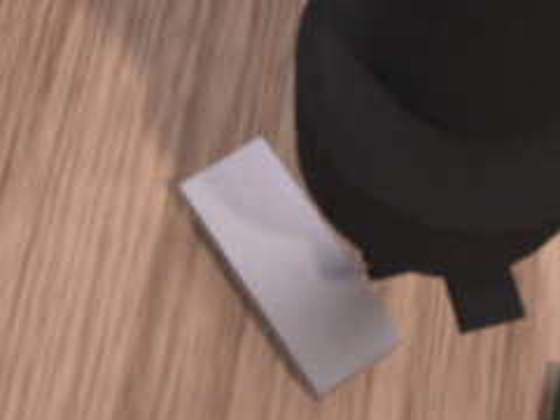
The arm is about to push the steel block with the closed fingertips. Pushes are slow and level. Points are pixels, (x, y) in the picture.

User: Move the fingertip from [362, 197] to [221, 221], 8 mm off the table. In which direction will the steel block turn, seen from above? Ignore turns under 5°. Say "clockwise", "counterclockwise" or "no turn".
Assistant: counterclockwise

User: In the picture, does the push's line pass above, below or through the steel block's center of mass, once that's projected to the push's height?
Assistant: Above it

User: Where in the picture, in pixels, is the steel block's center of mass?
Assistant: [289, 271]

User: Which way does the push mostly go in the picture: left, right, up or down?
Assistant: left
